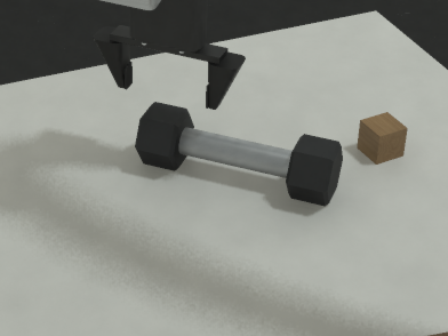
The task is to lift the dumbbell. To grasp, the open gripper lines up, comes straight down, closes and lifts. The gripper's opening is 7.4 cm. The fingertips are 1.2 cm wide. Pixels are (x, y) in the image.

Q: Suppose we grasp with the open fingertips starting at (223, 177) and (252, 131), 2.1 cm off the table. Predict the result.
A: It's held firmly, and lifts cleanly.
